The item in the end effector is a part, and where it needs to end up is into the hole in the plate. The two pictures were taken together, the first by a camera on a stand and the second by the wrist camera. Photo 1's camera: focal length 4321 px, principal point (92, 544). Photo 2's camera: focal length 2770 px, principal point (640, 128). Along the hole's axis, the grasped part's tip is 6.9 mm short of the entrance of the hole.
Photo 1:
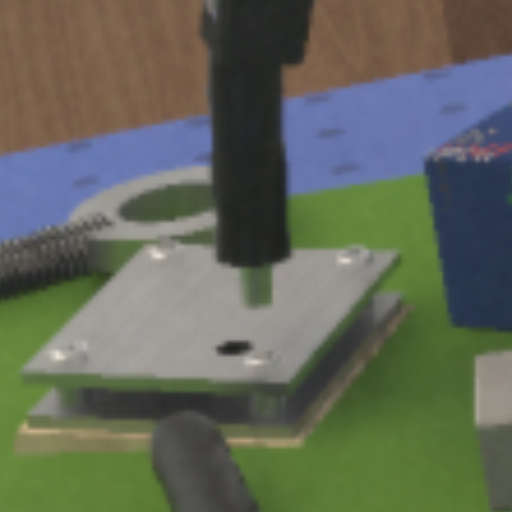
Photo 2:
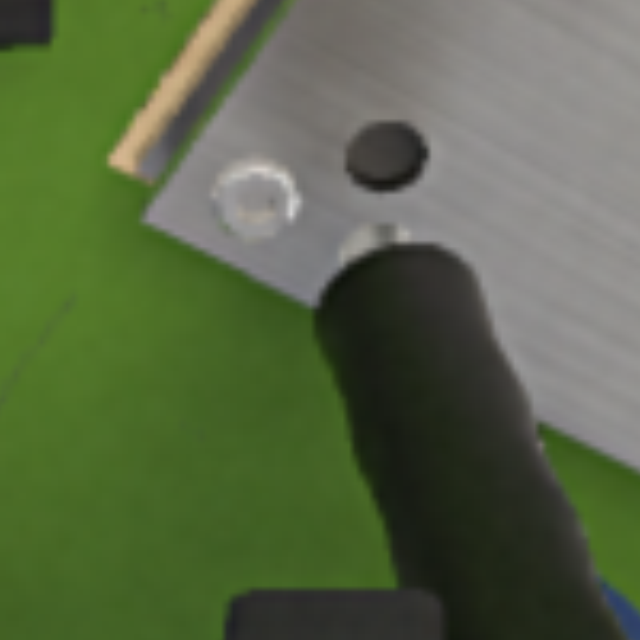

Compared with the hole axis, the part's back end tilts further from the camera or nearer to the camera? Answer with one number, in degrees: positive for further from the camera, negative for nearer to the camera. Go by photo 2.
5

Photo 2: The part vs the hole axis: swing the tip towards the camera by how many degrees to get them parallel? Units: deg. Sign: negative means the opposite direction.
-5

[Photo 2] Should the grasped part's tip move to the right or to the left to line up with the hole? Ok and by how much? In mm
right, 2.4 mm

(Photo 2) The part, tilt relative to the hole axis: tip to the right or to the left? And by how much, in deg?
left, 4°

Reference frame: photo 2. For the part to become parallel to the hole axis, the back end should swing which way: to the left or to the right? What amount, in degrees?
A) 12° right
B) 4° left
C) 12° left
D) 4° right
B

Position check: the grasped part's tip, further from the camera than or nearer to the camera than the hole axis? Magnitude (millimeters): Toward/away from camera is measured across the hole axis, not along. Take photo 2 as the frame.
further, 3.1 mm
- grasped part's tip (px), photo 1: (255, 303)
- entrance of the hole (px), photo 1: (234, 348)
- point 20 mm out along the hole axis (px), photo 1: (220, 220)
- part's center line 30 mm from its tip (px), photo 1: (246, 102)
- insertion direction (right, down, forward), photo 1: [0.11, 0.91, 0.40]
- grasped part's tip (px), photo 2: (376, 253)
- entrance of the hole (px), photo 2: (386, 157)
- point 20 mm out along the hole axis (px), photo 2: (428, 308)
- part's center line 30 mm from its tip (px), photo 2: (484, 541)
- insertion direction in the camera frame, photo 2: [-0.21, -0.46, 0.86]
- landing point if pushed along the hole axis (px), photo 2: (363, 203)
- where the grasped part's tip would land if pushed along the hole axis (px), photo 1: (260, 347)

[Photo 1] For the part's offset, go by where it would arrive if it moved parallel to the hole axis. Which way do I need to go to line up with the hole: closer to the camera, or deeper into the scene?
Deeper into the scene.

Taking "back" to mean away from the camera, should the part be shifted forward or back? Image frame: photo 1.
back

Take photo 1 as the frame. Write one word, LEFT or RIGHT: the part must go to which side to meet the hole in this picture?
LEFT

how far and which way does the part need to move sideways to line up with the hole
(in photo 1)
3.8 mm left
